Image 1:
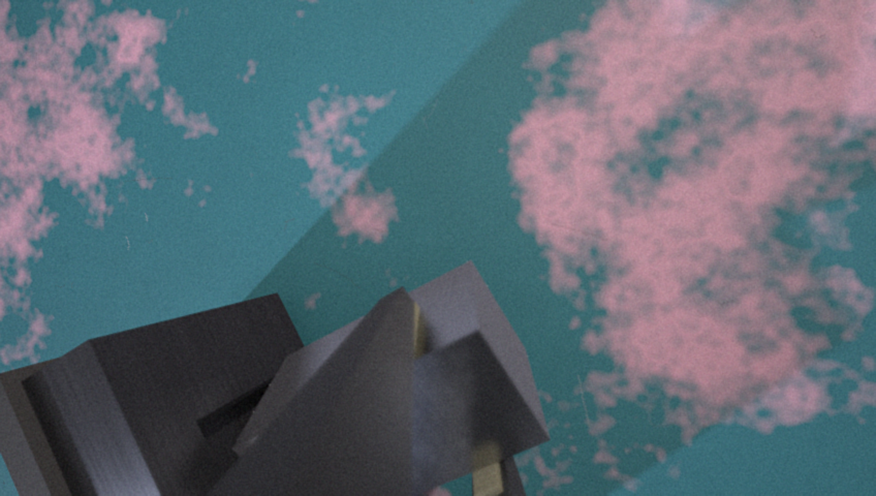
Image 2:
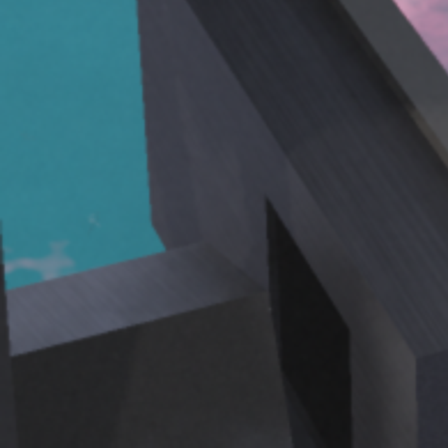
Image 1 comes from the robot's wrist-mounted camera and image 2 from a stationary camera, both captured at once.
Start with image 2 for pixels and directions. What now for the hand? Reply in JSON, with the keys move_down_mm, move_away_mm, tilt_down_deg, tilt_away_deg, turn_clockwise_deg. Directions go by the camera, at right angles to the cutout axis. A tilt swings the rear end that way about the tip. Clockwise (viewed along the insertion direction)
{"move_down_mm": 0.0, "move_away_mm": -0.2, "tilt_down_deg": 1, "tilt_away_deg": -1, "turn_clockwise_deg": 22}
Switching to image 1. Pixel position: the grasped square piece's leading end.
(302,437)
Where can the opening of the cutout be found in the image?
(275,450)
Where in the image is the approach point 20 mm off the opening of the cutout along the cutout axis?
(344,415)
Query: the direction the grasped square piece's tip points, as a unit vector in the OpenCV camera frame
[-0.87, 0.47, 0.19]
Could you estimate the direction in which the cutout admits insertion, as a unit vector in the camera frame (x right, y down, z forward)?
[-0.86, 0.48, 0.18]
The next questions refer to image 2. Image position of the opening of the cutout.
(309,352)
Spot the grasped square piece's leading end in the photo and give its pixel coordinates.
(252,368)
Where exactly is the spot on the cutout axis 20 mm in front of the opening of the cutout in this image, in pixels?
(161,393)
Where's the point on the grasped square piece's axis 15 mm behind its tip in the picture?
(139,398)
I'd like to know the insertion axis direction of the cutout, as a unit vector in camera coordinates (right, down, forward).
[0.89, -0.20, 0.41]
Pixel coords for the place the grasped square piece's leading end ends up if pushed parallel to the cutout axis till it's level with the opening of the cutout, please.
(309,352)
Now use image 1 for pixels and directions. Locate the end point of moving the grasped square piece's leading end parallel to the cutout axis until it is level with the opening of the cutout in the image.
(276,450)
